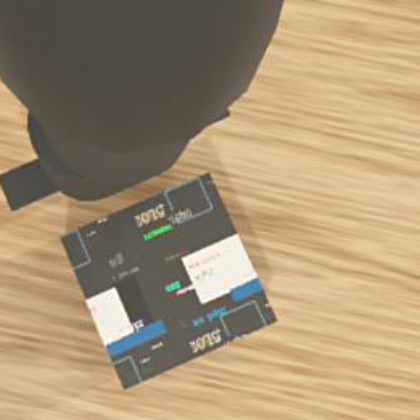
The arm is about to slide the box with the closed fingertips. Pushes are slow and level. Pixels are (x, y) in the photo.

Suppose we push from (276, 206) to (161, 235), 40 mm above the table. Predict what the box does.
It slides, and turns counterclockwise by about 25° (seen from above).
